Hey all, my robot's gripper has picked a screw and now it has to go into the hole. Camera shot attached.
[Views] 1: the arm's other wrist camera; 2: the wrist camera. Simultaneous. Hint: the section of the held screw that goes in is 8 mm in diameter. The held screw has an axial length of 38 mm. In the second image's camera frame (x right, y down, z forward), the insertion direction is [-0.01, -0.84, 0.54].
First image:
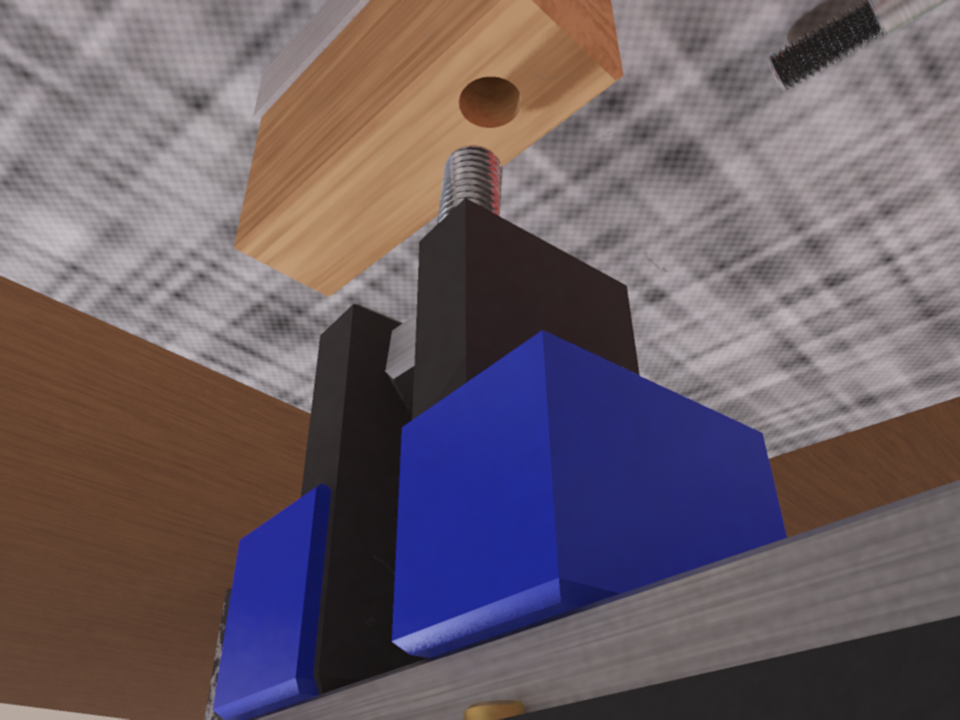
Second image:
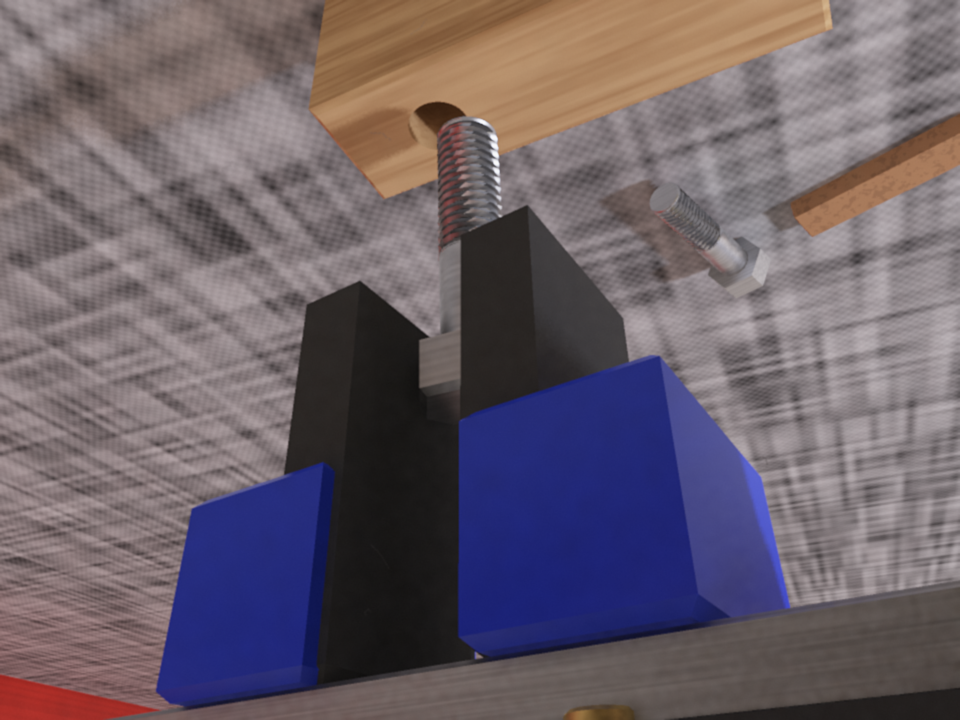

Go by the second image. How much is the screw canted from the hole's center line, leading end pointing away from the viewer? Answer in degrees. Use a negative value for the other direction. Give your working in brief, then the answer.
If it were straight, the screw would be seen about 41° from end-on
It's seen about 49° from end-on
Its tail end leans 49 - 41 = 8° away from the viewer, so its leading end points toward the viewer
Answer: -8
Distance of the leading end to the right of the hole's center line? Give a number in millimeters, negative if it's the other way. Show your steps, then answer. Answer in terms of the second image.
Leading end at (467, 136), hole at (438, 126)
Gap along the axis ≈ 6.8 mm
Pushed straight in, it lands at (466, 101)
Its miss has a component of 27.6 px to the right
Scale that way ≈ 7.35 px/mm
Offset = 27.6 / 7.35 = 3.8 mm
Answer: 3.8
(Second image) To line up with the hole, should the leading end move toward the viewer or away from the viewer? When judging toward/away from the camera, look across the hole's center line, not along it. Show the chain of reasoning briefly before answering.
The second image: leading end at (467, 136), hole at (438, 126)
The first image: leading end at (473, 168), hole at (490, 103)
Let g be the gap along the axis, d the offset away from the second image's camera, and s the offset to the right in the second image
s ≈ 3.8 mm
In the second image it looks 1.1 mm out along the axis: 0.65 g + 0.76 d - 0.02 s = 1.1
In the first image it looks 8.3 mm out along the axis: 0.63 g - 0.75 d + 0.21 s = 8.3
Solving: g = 6.8 mm, d = -4.3 mm
Answer: Away
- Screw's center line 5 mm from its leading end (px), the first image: (471, 191)
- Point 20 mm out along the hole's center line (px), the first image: (492, 212)
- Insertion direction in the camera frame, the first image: [-0.01, -0.84, 0.55]
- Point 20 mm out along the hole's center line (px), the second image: (436, 235)
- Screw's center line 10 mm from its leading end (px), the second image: (469, 199)
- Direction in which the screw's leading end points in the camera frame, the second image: [-0.04, -0.90, 0.43]
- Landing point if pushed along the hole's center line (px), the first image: (473, 133)
